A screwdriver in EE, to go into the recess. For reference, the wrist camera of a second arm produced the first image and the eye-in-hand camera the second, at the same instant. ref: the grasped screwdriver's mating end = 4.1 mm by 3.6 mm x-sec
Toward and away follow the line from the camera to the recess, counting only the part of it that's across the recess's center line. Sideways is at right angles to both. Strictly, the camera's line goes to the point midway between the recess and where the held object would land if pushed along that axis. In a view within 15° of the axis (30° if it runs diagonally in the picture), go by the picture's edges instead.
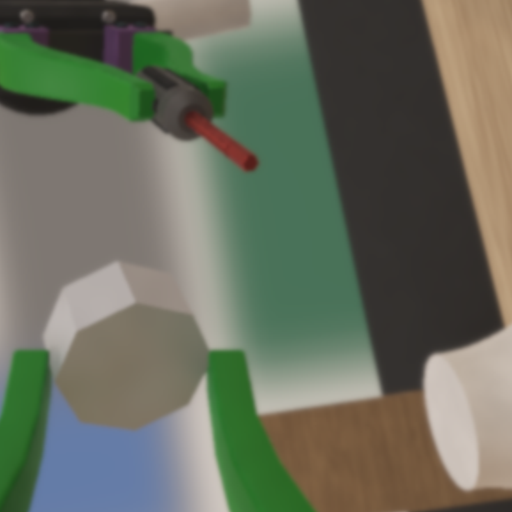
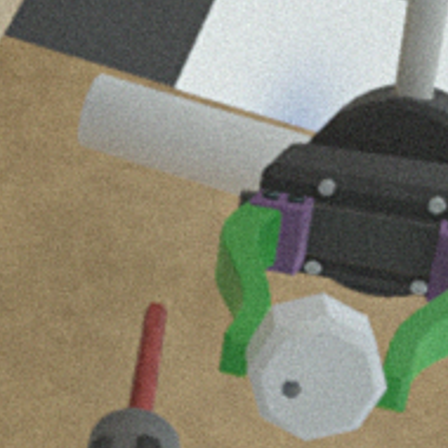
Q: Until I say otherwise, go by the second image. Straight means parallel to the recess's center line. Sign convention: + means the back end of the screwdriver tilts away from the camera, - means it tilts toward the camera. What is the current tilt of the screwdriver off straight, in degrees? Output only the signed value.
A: +7.0
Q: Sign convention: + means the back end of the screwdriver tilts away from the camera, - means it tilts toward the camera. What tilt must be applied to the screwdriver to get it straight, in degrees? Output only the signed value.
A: -7.0
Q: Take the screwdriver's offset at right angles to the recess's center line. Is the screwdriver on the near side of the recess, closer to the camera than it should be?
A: Yes
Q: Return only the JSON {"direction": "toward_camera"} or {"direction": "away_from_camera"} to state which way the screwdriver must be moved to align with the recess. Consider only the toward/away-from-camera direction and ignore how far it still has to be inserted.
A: {"direction": "away_from_camera"}
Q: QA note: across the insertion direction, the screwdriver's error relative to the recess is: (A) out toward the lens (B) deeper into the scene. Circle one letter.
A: A
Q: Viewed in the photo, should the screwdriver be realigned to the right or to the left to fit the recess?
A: Right
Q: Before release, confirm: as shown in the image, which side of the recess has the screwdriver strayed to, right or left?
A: Left
